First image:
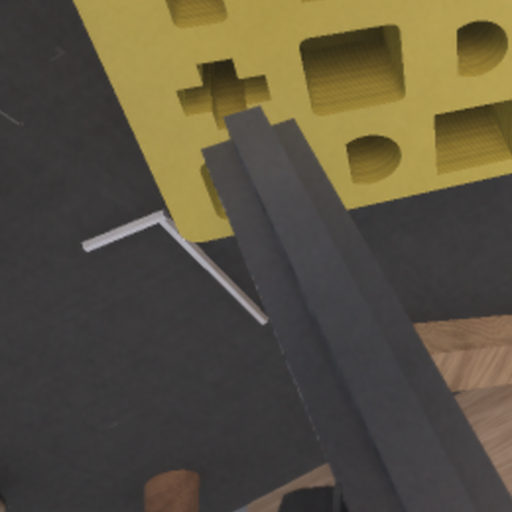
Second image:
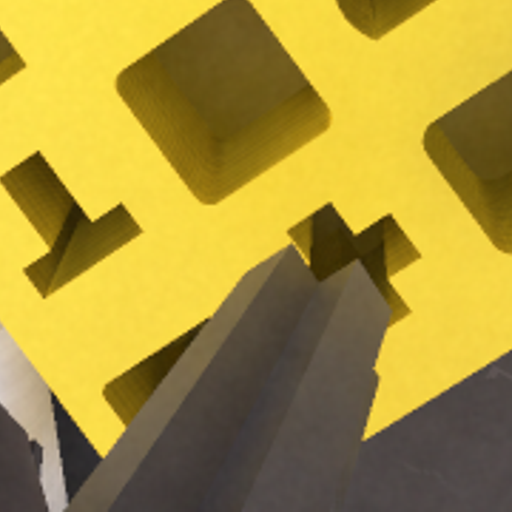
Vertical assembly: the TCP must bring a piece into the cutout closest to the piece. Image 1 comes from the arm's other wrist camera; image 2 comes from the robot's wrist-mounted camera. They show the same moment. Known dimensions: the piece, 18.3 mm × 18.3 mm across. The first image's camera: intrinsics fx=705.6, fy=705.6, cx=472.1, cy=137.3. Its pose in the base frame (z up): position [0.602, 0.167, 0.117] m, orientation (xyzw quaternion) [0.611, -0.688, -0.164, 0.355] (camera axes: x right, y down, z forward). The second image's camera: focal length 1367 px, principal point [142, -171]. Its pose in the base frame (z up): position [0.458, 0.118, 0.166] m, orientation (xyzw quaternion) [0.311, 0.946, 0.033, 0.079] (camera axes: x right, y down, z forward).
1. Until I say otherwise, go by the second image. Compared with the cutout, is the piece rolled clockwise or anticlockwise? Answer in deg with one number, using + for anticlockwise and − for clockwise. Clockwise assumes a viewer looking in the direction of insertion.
0

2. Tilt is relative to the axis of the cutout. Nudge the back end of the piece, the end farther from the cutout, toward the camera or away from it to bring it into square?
Away from it

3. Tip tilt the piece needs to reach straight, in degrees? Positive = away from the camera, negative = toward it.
-10°

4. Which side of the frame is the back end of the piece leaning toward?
Left

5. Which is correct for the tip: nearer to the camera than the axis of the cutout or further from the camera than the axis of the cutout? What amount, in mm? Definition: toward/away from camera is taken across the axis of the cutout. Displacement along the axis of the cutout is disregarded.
3 mm nearer

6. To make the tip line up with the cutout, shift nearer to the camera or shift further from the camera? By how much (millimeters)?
3 mm further

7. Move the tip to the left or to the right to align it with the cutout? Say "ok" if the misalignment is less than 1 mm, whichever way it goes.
Right

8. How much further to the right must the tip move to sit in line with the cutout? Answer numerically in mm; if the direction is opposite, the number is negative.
5
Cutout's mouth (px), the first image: [225, 95]
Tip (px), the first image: [252, 146]
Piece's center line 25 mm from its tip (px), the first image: [294, 232]
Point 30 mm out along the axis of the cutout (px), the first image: [232, 193]
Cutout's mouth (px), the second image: [348, 271]
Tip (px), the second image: [311, 324]
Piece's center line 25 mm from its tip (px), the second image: [277, 393]
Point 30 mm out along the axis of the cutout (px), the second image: [353, 386]
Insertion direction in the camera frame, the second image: [0.13, -0.11, 0.99]
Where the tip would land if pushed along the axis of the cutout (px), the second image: [312, 252]
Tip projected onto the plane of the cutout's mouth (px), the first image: [245, 82]
